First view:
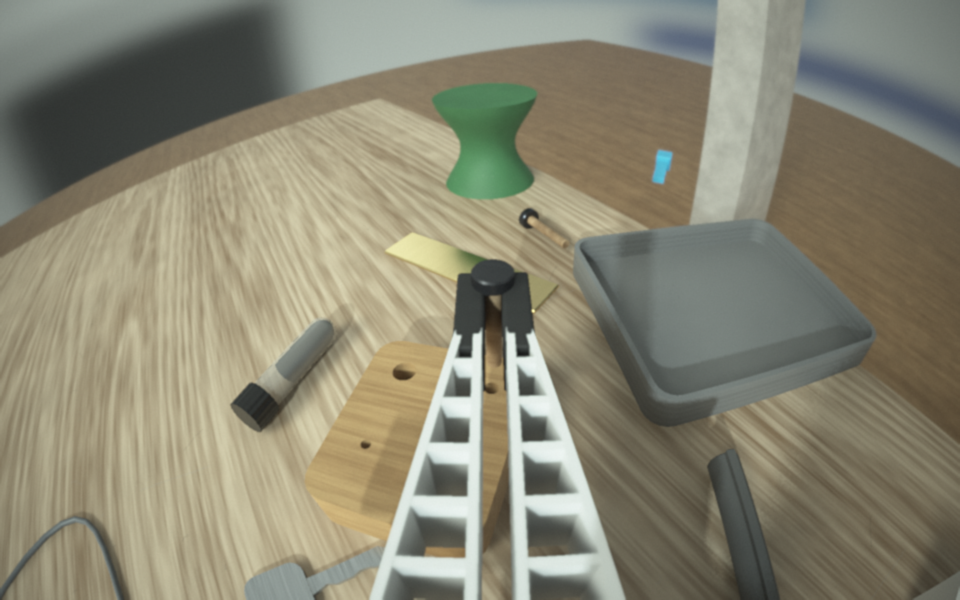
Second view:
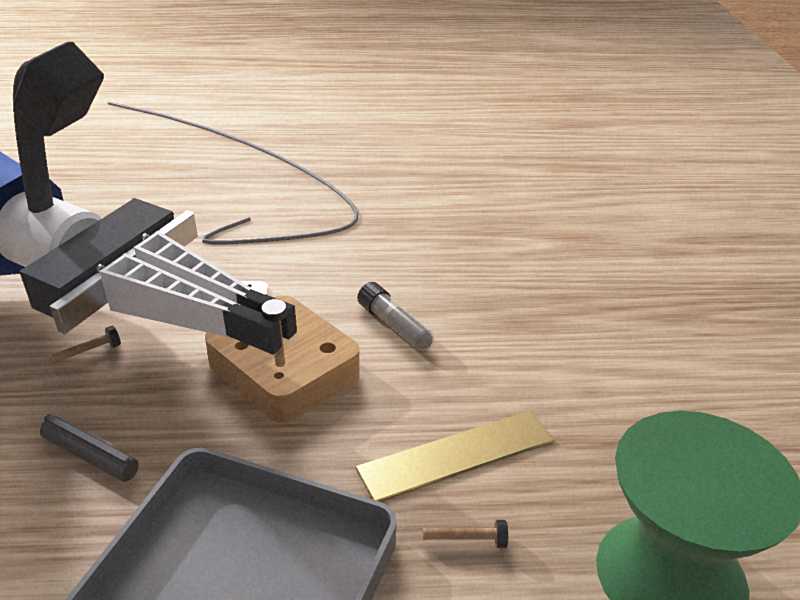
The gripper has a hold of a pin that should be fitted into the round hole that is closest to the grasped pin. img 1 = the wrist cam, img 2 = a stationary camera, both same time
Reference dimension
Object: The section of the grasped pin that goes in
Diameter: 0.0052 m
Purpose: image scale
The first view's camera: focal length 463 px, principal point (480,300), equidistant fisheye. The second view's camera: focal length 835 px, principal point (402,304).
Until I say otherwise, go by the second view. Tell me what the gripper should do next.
Shift the pin 1.2 mm to the left and 2.9 mm away from the viewer. Then push it straight in.
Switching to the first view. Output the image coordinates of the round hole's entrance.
(491,388)
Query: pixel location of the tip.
(494,362)
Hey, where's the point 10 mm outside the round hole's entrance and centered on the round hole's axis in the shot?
(490,369)
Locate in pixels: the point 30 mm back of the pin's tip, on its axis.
(493,293)
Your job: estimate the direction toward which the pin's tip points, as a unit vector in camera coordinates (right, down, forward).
[0.03, 0.77, 0.64]
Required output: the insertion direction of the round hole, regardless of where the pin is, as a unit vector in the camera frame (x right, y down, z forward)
[0.07, 0.77, 0.63]
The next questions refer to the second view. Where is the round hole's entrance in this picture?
(279,375)
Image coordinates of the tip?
(280,363)
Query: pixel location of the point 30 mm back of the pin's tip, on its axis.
(275,319)
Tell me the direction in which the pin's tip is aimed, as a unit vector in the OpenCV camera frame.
[-0.01, 0.78, 0.63]
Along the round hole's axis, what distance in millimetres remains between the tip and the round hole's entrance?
10.7 mm
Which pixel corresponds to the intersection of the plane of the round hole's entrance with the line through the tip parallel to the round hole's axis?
(281,378)
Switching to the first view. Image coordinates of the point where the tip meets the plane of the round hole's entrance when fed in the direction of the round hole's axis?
(495,382)
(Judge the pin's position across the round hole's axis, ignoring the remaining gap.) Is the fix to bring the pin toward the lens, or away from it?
Toward the lens, 2.7 mm.
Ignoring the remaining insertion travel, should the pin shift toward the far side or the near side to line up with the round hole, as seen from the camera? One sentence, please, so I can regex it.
It should shift toward the near side.
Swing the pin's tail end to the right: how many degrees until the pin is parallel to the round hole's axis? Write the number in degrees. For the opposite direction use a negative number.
-2
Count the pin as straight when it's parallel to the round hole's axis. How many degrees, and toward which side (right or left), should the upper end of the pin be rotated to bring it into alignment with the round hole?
2° to the left
